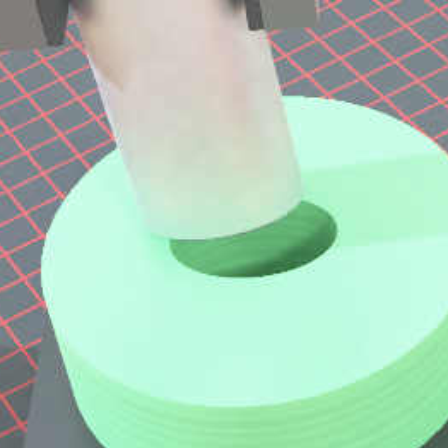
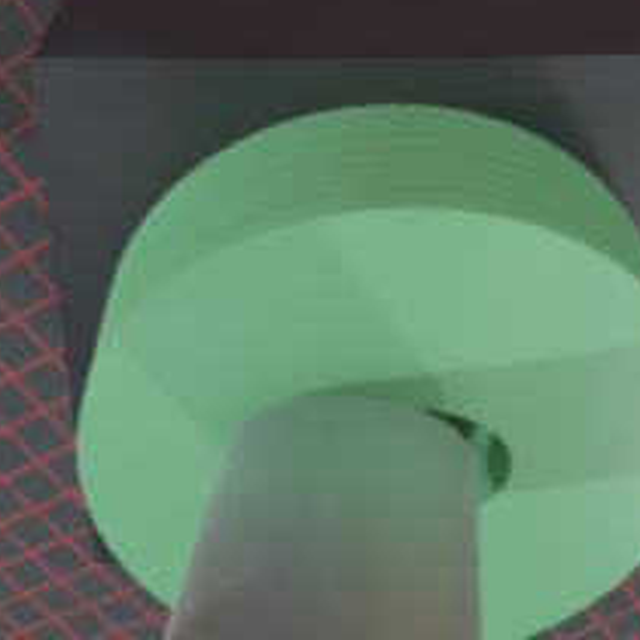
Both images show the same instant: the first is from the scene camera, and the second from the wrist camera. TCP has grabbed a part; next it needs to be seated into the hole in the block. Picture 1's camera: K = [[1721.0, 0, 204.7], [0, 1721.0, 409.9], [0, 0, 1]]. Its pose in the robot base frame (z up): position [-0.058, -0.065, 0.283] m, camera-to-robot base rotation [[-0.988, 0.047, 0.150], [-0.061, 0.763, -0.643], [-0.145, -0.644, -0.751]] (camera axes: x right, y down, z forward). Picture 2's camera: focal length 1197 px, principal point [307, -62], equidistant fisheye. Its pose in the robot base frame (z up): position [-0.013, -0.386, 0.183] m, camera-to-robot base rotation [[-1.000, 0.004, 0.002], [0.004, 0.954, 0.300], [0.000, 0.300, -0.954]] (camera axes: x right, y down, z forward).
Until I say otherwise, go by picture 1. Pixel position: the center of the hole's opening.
[252, 236]
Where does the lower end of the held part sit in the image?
[224, 208]
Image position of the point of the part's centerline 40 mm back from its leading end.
[166, 10]
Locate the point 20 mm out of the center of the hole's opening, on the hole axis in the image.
[237, 150]
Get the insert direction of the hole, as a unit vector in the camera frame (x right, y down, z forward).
[0.14, 0.64, 0.75]
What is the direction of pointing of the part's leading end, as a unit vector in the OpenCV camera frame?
[0.24, 0.73, 0.64]
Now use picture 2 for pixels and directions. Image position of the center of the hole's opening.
[389, 471]
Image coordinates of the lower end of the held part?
[350, 463]
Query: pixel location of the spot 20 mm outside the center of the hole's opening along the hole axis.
[399, 592]
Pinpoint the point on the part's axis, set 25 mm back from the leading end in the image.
[330, 599]
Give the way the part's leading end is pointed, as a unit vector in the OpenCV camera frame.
[0.11, -0.16, 0.98]
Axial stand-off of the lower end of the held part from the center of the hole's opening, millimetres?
3 mm
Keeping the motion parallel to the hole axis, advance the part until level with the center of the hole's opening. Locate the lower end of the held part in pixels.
[349, 446]
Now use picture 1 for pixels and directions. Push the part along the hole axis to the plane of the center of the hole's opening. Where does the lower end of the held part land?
[226, 221]
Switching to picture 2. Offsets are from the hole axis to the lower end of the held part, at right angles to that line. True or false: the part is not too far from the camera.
True
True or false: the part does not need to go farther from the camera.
False
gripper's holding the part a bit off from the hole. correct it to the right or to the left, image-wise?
to the right
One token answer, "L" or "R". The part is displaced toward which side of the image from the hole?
L
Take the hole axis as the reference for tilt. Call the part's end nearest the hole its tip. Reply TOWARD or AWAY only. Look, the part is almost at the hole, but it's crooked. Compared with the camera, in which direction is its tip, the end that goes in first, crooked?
AWAY
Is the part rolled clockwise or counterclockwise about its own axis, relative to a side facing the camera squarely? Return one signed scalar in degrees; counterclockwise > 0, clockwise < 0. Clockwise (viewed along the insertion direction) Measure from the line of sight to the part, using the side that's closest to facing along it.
5
